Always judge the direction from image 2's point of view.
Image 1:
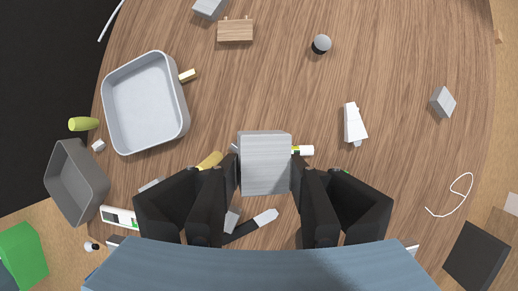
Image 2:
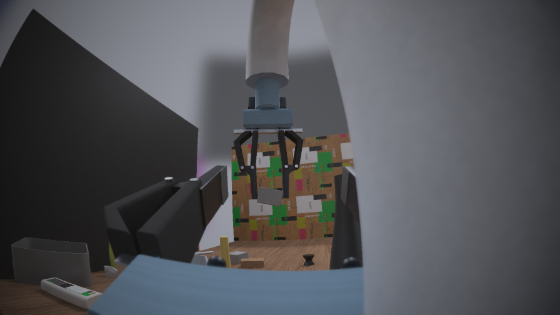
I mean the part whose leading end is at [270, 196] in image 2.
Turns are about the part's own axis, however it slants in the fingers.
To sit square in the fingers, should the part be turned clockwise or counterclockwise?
Counterclockwise
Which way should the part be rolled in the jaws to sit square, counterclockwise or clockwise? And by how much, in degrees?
12° counterclockwise
